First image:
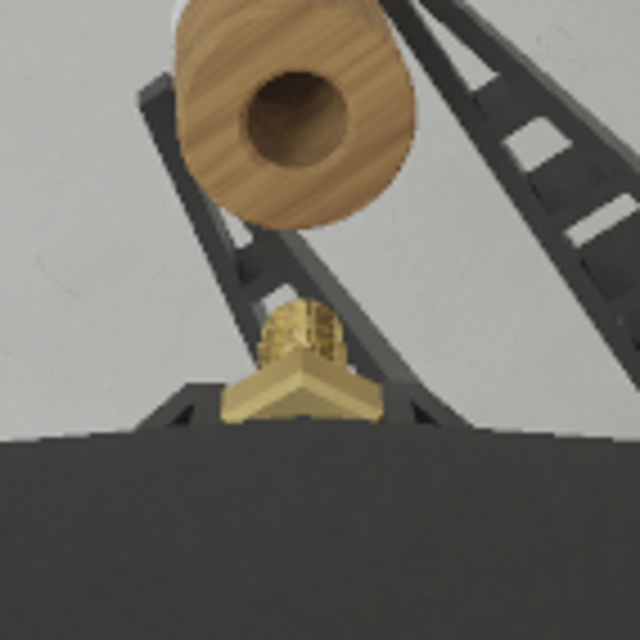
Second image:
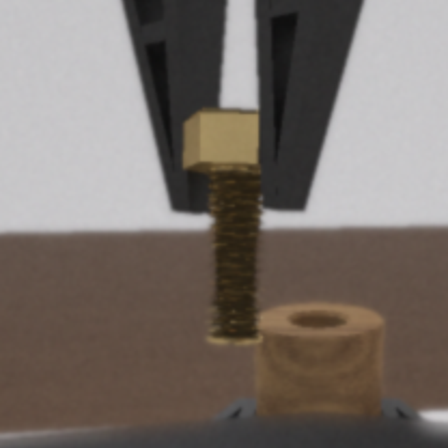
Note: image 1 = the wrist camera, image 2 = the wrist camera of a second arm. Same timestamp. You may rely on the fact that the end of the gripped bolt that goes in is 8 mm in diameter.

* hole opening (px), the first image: x=298, y=124
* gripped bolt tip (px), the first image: x=302, y=337
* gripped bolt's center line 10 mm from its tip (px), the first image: x=302, y=374
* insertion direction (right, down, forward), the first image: [-0.07, -0.57, 0.82]
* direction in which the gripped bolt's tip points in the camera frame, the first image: [0.03, -0.39, 0.92]
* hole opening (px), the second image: x=318, y=318
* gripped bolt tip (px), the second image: x=234, y=341
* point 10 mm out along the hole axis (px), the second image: x=318, y=256
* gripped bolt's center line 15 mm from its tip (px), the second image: x=236, y=229
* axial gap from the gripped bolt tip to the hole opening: 1.6 mm
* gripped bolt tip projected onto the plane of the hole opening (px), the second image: x=235, y=352
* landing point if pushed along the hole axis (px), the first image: x=300, y=328
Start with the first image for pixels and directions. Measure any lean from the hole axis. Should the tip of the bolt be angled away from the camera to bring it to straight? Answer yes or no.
no
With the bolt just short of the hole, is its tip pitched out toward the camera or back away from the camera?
Back away from the camera
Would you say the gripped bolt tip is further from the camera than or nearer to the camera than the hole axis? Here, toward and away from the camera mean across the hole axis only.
further
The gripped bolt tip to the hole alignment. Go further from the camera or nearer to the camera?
nearer
